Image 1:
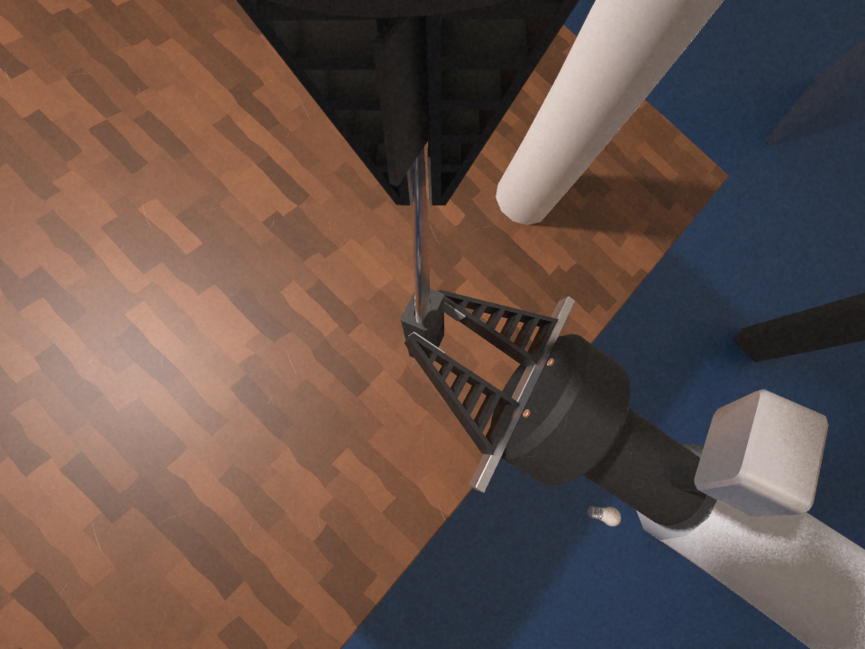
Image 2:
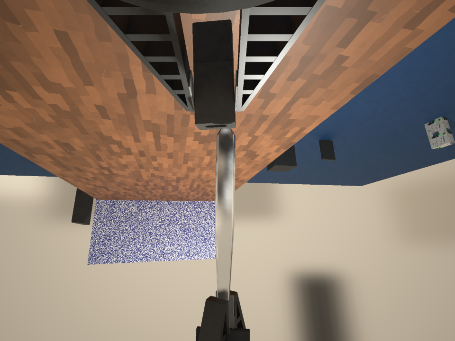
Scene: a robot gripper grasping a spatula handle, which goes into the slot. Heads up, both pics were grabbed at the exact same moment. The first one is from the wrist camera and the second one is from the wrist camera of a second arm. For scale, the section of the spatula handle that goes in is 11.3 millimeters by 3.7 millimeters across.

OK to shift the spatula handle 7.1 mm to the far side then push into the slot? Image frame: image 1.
Not yet. Tilt the spatula handle's tail end 2 deg left, pivoting on its leading end. Then make that move, and guide it straight in.

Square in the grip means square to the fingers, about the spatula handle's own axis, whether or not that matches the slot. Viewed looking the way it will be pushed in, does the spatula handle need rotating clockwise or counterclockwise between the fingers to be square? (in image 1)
counterclockwise

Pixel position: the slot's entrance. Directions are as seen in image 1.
(422, 307)

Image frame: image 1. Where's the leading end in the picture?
(423, 317)

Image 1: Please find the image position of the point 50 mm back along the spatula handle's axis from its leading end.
(421, 266)

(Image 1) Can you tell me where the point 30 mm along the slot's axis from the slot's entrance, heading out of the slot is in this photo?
(419, 280)

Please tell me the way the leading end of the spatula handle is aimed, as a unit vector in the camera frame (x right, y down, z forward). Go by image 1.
[-0.01, 0.41, 0.91]

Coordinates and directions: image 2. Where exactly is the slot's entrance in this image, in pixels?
(216, 126)

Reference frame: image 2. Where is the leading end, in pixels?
(226, 129)

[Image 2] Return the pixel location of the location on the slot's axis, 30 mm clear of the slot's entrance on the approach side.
(217, 175)

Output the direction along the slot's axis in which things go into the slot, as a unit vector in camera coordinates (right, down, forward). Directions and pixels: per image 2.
[-0.03, -1.00, 0.05]

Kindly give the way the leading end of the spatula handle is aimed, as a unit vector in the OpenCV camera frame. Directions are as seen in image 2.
[0.01, -1.00, 0.06]

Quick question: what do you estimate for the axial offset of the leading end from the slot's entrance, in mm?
2.8 mm

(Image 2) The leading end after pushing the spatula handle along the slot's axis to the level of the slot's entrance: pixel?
(225, 124)

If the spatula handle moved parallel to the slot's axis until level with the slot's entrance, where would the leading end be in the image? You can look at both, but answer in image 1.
(423, 319)
